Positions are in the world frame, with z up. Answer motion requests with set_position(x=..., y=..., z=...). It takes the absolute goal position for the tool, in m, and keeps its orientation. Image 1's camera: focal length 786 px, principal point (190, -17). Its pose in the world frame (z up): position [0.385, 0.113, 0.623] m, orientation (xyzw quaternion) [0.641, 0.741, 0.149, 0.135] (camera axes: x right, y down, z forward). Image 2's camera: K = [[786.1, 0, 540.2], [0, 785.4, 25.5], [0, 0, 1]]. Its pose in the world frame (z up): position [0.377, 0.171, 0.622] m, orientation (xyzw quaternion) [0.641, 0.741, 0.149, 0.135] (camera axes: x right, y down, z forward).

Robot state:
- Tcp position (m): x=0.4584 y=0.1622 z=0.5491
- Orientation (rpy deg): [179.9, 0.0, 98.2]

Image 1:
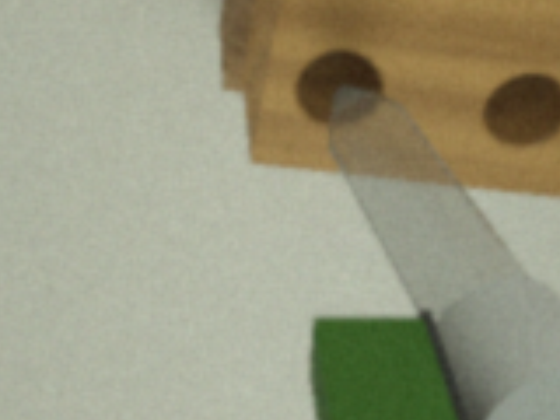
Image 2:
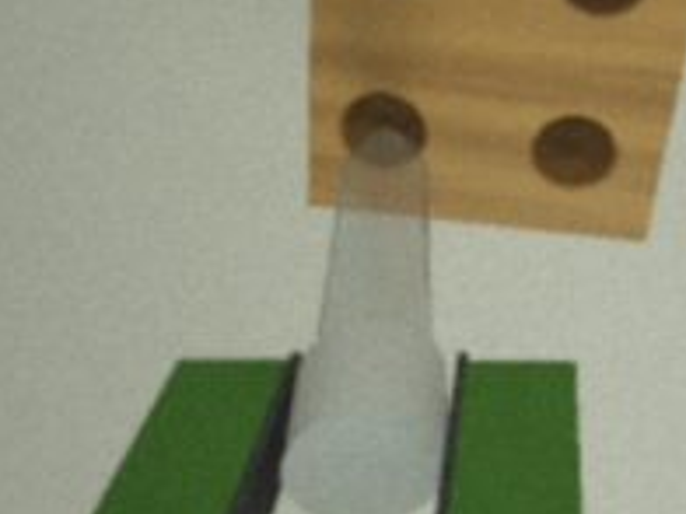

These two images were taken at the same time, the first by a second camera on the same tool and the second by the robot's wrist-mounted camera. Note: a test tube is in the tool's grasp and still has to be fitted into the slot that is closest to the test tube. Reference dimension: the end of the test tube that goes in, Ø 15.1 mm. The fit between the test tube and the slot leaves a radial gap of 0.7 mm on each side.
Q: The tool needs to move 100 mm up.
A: set_position(x=0.4584, y=0.1622, z=0.6491)
